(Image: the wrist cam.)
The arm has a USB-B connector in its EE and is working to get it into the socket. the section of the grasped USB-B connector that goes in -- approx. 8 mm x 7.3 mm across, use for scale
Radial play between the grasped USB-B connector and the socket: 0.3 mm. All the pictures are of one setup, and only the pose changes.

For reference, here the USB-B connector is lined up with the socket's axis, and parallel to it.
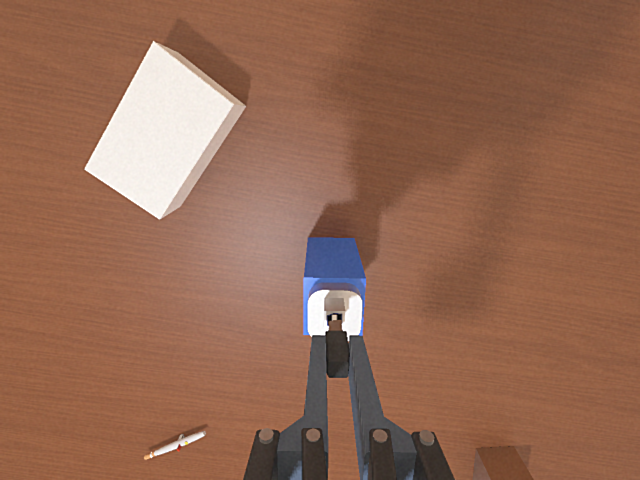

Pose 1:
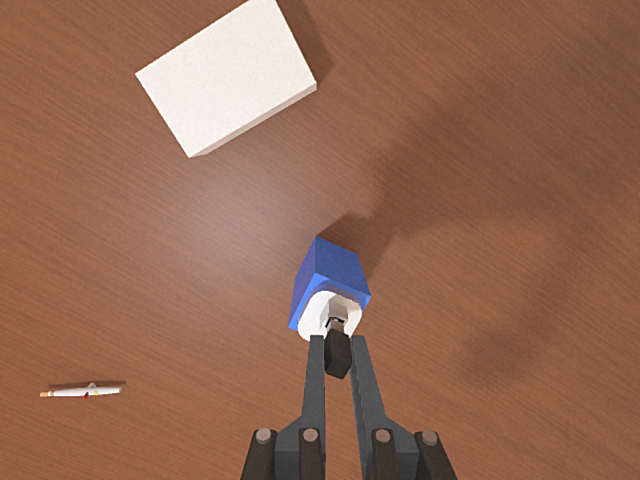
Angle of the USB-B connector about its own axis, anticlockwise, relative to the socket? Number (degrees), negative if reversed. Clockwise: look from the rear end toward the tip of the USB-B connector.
0
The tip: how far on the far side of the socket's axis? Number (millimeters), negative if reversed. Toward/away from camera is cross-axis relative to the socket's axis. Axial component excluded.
-0.1
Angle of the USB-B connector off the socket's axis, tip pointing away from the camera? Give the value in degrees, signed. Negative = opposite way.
0

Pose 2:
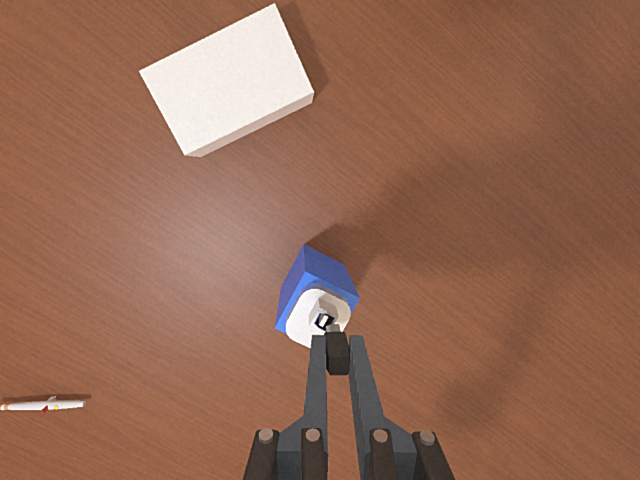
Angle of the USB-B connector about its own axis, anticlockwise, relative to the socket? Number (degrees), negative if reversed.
27
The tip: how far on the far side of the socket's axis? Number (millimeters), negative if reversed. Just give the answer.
5.8
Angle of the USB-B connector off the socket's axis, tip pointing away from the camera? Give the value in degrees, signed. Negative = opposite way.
0

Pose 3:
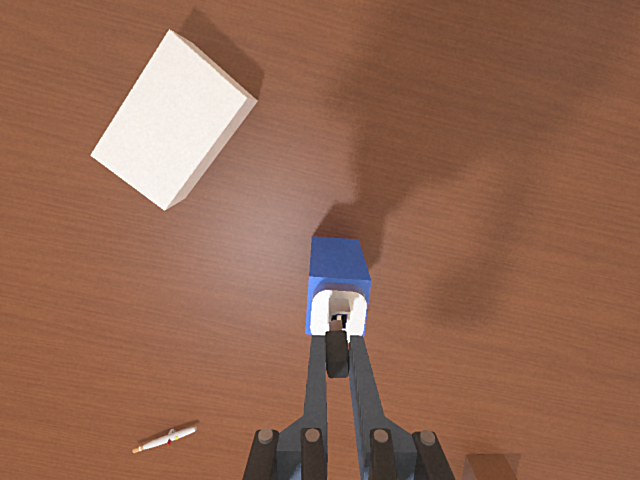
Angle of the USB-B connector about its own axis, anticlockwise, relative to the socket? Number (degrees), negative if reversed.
8
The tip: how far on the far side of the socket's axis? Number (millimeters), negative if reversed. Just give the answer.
0.2
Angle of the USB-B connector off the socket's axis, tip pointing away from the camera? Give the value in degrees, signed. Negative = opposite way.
0

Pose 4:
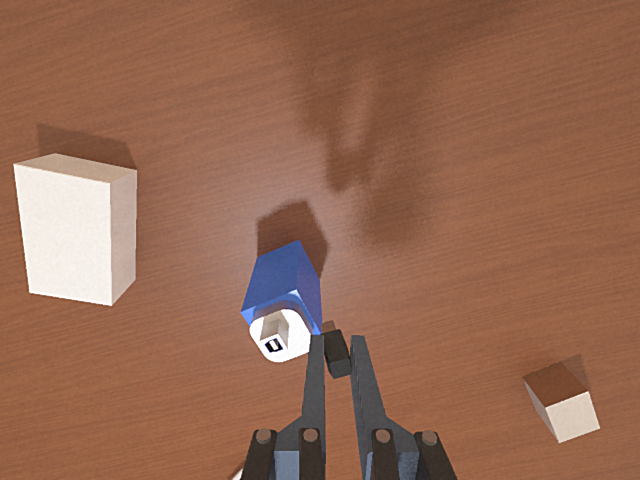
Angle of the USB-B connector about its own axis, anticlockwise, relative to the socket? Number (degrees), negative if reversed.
-14
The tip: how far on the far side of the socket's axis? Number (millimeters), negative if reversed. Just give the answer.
-15.4
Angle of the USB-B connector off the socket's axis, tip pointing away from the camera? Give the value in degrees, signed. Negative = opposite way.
7

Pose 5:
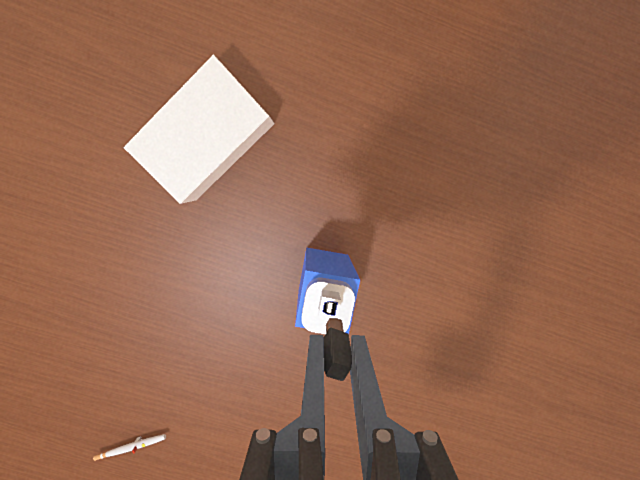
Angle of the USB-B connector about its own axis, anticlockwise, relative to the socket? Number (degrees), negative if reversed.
-13
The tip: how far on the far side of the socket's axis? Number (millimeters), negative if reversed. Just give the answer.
-2.4
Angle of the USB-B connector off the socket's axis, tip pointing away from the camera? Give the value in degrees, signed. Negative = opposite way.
-14

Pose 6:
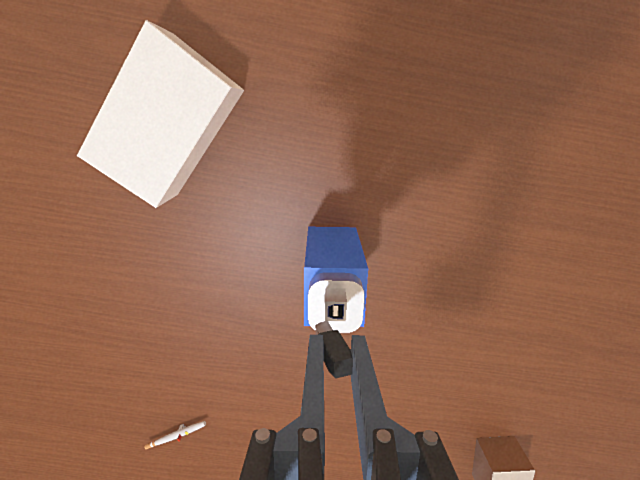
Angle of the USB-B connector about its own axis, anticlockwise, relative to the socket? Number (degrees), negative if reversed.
3
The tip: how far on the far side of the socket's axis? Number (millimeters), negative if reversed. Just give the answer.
7.6
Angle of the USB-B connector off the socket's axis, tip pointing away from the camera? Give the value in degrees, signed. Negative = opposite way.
2
